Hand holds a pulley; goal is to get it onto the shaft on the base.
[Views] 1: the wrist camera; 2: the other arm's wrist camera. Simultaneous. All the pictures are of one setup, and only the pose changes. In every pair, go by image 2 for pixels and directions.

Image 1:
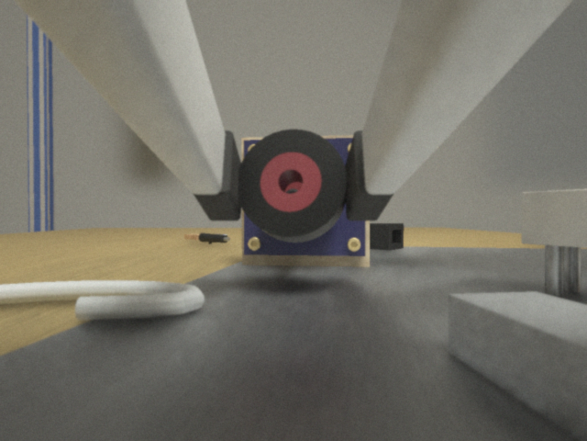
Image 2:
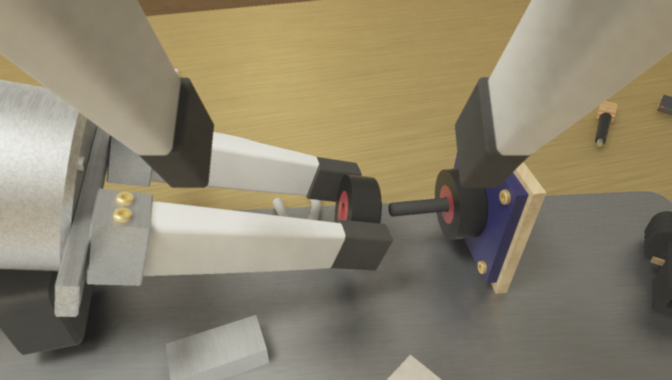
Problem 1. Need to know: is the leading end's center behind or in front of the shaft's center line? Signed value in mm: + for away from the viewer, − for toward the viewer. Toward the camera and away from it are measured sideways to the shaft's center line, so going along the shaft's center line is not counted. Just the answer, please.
-2
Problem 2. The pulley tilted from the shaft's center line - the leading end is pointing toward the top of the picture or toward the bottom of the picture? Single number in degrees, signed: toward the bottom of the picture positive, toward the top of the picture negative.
+10
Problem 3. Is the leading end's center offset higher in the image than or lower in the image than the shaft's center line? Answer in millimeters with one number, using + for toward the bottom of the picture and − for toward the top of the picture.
+1
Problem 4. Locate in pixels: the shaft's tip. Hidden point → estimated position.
(389, 209)

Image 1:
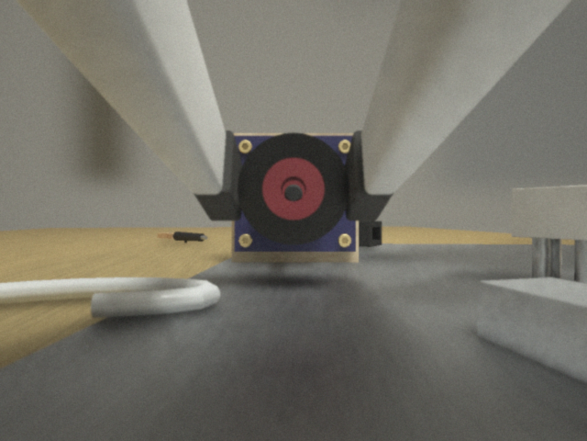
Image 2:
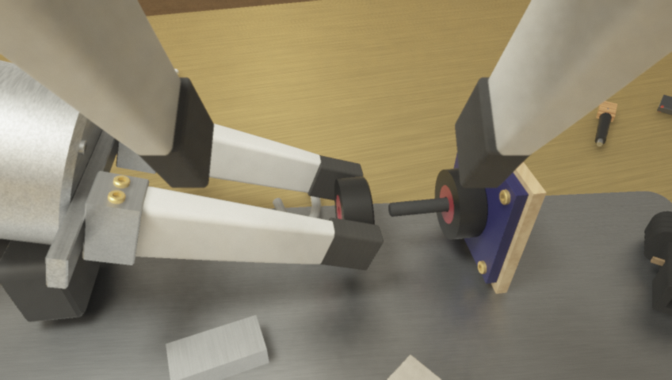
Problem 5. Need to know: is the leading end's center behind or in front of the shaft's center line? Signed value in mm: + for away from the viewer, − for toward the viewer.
0
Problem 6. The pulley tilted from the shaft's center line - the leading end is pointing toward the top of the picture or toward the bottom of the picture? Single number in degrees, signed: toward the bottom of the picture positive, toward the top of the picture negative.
0
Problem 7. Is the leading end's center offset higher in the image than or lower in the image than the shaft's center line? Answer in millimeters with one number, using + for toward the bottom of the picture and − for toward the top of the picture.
0
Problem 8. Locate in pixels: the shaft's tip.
(389, 209)

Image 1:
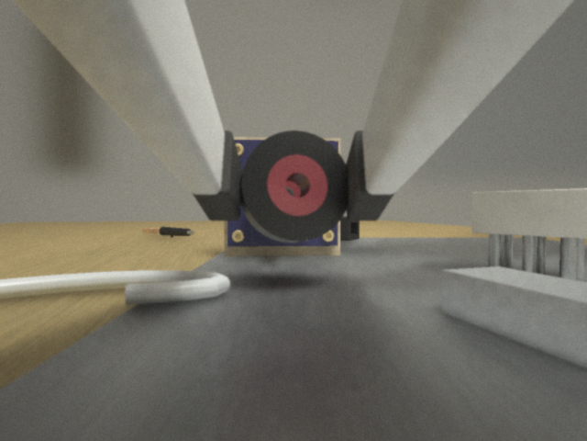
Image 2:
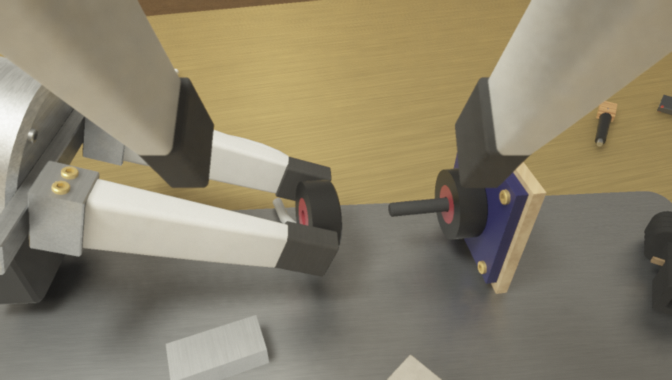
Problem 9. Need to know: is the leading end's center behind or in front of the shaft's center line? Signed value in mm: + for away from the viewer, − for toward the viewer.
0
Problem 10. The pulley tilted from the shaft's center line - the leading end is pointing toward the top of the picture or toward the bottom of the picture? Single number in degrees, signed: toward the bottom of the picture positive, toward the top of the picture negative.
0
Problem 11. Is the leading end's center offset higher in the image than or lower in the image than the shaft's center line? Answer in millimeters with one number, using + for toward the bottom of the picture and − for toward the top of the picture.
0
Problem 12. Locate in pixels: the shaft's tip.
(389, 209)

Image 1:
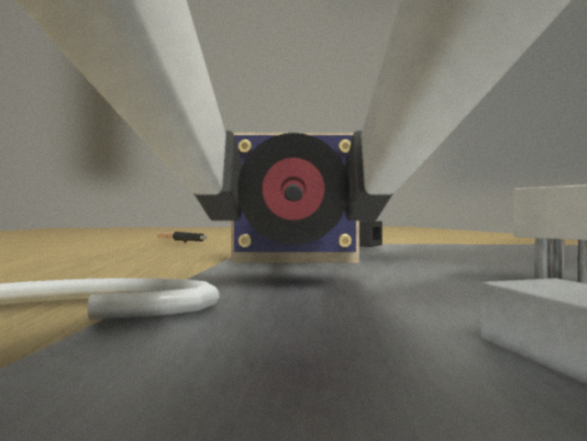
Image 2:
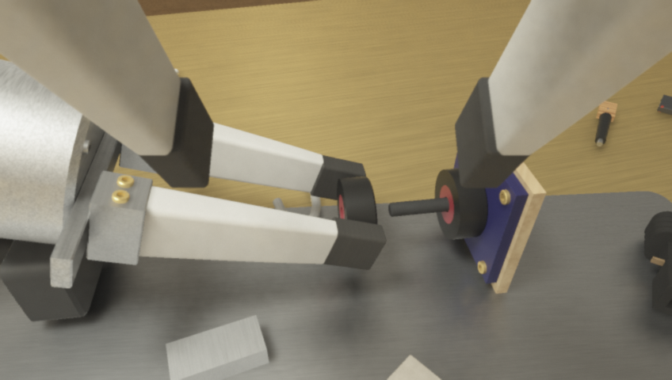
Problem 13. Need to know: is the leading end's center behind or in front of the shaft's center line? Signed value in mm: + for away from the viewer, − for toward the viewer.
0
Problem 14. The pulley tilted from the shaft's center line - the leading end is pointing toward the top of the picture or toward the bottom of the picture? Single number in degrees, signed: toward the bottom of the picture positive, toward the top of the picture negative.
0
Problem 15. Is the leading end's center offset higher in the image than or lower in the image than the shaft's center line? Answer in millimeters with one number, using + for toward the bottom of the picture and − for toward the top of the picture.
0
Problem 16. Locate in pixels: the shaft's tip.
(389, 209)

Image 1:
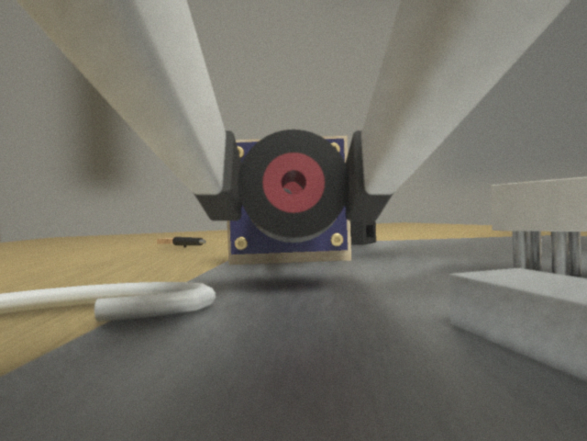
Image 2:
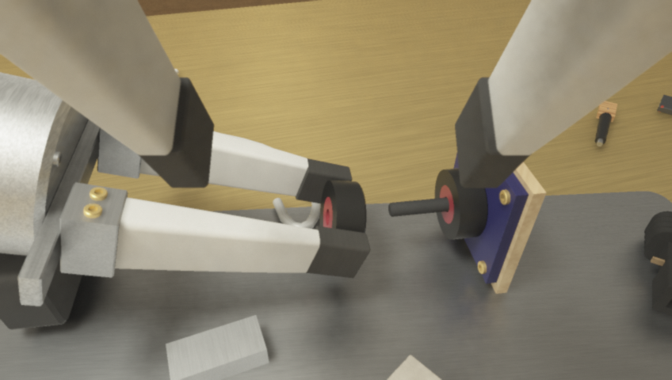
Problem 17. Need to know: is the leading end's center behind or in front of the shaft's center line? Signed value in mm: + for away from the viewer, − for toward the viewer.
-3
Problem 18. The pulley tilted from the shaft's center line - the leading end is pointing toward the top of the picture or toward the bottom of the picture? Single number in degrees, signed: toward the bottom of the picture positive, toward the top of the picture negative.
+7
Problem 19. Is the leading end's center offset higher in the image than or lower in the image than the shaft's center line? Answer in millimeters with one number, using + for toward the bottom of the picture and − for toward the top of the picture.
+2
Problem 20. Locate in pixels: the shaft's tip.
(389, 209)
